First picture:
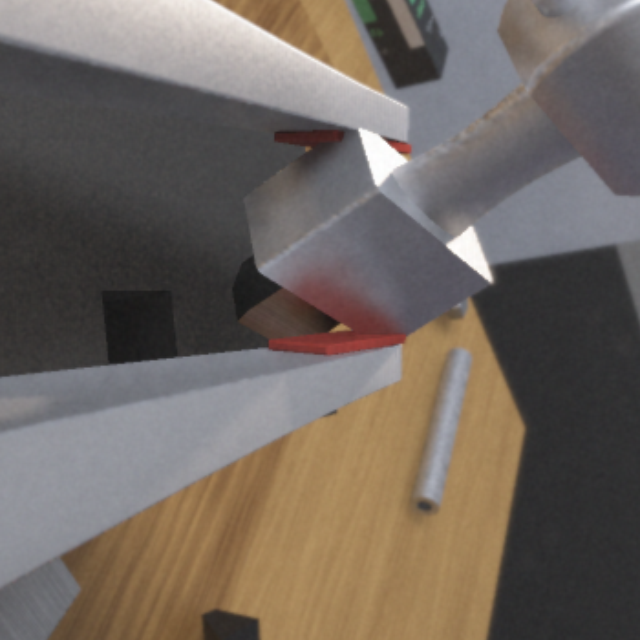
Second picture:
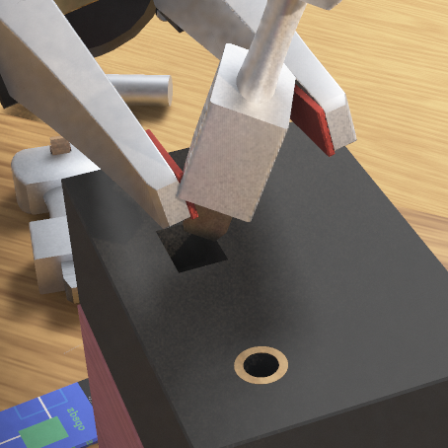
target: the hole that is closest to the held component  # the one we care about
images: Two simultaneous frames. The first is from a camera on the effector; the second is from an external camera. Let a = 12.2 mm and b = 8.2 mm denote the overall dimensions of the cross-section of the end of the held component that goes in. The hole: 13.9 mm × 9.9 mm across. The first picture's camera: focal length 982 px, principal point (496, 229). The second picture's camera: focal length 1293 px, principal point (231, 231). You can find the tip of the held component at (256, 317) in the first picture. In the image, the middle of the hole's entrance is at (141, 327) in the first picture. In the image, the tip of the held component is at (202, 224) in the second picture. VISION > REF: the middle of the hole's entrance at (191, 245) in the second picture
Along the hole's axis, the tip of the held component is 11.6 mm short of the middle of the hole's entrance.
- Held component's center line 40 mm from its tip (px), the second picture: (277, 27)
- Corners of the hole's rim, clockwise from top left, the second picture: (155, 231), (203, 218), (228, 259), (178, 273)
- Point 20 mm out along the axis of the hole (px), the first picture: (273, 306)
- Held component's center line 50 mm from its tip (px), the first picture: (559, 116)
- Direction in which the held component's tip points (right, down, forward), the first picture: [-0.82, 0.53, 0.23]
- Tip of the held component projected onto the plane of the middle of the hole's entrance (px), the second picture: (205, 274)
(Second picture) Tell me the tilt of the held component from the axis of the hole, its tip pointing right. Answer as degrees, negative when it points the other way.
-21.5
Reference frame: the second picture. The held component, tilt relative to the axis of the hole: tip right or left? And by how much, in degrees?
Left, 21.5°
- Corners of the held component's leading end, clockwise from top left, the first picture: (232, 288), (274, 312), (280, 345), (237, 321)
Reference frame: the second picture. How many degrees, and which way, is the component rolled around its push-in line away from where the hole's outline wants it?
27.8° clockwise.
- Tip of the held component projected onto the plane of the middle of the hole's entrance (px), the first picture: (185, 328)
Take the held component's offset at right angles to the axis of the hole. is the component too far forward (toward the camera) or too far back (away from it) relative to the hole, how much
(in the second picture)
too far forward, 9 mm
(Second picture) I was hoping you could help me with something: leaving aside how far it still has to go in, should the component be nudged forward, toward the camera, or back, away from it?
back
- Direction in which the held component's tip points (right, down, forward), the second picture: [-0.32, 0.81, 0.48]
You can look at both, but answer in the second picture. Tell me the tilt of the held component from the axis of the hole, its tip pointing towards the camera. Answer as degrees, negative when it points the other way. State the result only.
6.0
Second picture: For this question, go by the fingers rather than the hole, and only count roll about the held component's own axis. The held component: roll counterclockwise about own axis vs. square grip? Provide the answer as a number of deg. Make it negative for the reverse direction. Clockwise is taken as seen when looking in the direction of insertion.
-30.7
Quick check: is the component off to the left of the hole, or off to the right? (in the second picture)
It's off to the right.
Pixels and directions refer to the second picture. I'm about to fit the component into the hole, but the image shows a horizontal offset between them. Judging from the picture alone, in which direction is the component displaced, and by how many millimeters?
Right, 2 mm.
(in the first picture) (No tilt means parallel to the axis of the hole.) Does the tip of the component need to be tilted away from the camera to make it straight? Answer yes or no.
yes
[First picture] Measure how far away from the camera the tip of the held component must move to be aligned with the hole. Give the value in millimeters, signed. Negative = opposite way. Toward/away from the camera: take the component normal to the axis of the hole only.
-9
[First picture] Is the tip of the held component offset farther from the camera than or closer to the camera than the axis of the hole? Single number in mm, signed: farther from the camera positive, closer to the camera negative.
9
